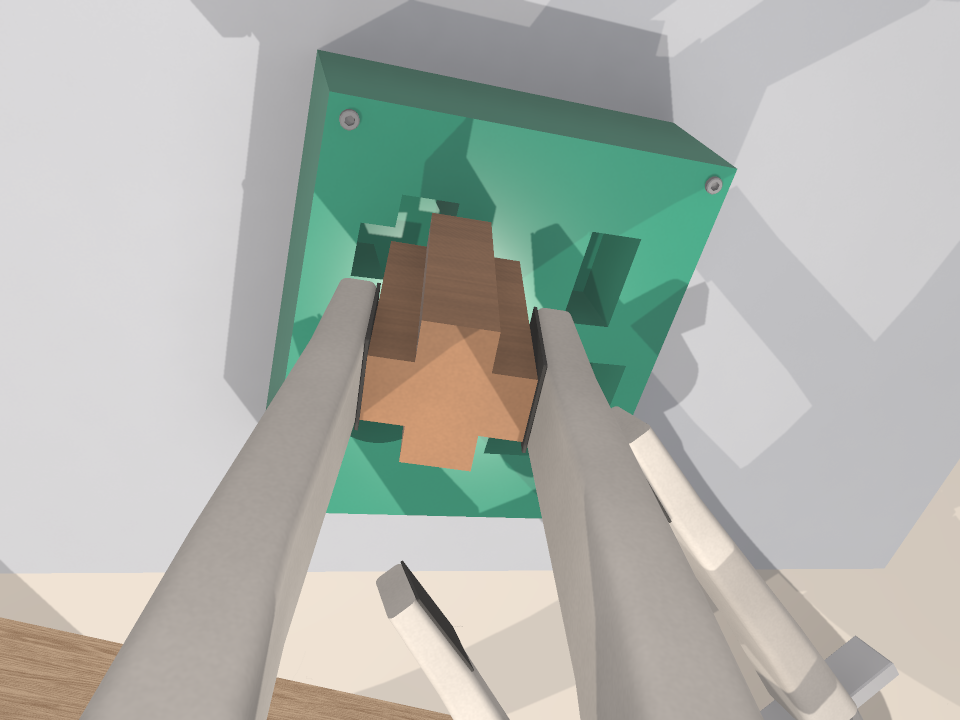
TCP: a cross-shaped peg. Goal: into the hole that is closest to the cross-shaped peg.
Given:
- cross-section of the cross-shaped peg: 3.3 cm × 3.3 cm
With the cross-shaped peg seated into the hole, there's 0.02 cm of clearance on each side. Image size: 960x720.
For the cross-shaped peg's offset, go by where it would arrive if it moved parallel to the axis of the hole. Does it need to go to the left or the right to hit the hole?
left

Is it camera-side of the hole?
No.

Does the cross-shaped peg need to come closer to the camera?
Yes.

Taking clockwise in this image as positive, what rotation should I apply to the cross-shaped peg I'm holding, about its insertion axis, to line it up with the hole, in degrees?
+4°

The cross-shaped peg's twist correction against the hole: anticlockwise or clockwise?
The twist correction is clockwise.

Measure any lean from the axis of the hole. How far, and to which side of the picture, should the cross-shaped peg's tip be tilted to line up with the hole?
10° to the left

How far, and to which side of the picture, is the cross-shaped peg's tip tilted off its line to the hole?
10° to the right

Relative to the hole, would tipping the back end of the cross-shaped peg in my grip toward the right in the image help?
Yes

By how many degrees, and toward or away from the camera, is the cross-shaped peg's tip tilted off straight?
8 degrees, away from the camera.

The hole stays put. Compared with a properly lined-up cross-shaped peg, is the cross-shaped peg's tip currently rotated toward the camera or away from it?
The tip is rotated 8° away from the camera.
